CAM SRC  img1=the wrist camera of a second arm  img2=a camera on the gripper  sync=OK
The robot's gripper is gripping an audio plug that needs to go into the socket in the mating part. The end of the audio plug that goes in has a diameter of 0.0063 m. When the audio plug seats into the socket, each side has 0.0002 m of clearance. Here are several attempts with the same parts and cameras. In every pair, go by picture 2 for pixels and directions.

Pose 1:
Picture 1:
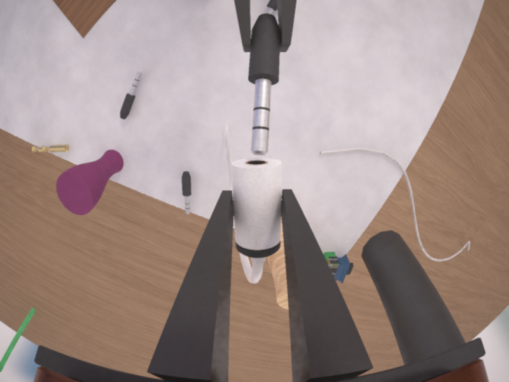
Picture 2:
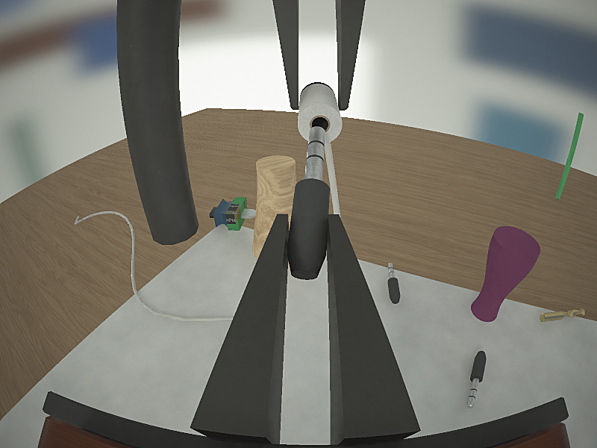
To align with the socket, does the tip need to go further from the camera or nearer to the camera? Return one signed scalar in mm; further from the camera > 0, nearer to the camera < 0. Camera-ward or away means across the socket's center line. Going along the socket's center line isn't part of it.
-1.5
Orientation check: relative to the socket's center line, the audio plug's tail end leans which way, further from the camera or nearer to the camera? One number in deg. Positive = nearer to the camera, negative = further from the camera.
-18
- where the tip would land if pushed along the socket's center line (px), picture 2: (317, 128)

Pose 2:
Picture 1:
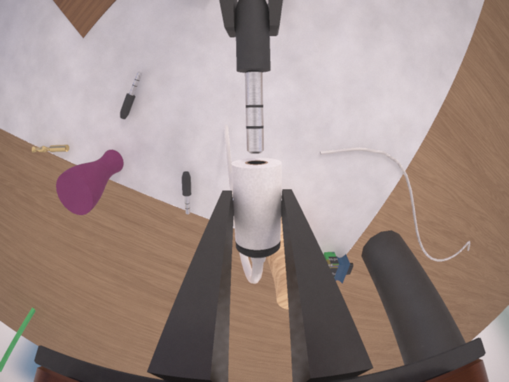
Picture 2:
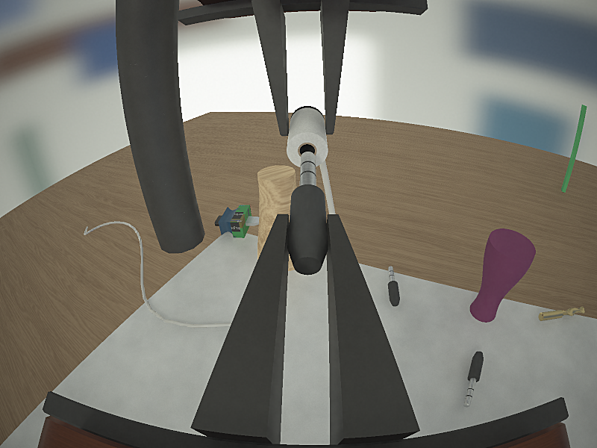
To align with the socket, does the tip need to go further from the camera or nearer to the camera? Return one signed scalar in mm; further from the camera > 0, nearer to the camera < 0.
-1.1
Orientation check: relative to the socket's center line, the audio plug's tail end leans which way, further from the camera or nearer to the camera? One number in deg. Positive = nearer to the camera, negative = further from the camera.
0
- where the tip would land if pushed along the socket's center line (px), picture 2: (308, 153)
